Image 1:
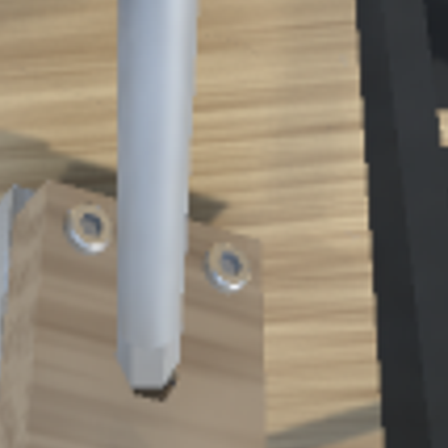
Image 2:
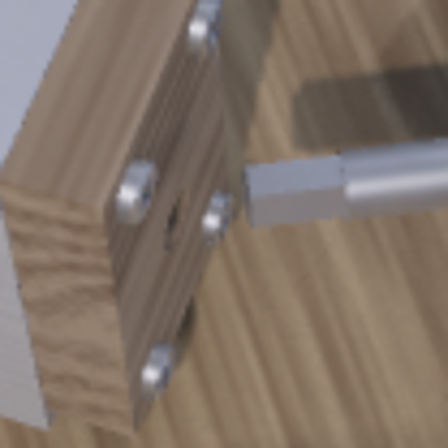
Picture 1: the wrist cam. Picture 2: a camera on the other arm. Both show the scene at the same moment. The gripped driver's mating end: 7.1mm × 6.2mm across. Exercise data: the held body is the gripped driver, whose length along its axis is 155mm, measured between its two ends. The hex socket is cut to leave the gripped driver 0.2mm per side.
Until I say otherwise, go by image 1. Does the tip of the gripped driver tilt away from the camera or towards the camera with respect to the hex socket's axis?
Away
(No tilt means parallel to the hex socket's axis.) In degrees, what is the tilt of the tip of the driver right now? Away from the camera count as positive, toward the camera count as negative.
+18.2°
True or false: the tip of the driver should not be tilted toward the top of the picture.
False
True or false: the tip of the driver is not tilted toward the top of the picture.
True
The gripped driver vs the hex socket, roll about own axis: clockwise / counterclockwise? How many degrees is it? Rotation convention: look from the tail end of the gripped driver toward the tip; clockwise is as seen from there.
0.0°
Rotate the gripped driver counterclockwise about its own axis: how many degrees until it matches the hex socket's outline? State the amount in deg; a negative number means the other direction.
0.0
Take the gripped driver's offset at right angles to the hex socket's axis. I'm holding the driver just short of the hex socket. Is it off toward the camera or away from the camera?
It's off toward the camera.
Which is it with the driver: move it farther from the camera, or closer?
Move it farther from the camera, 4.1 mm.
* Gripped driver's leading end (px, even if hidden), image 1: (147, 361)
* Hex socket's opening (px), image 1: (150, 369)
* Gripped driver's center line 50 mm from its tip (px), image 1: (155, 105)
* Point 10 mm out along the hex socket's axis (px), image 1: (189, 331)
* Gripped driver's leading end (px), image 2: (244, 197)
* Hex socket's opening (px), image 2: (176, 220)
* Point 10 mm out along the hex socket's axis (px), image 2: (269, 248)
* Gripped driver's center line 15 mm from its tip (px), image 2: (392, 179)
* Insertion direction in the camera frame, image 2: [-0.94, -0.25, 0.24]
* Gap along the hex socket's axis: 6.3 mm
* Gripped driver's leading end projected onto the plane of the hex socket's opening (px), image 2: (186, 180)
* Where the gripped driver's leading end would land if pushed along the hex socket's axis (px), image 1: (123, 385)
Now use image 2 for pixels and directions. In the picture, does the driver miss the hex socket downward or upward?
It misses upward in the picture.
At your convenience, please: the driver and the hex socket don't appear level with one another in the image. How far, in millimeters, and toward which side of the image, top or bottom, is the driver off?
Toward the top, 4.2 mm
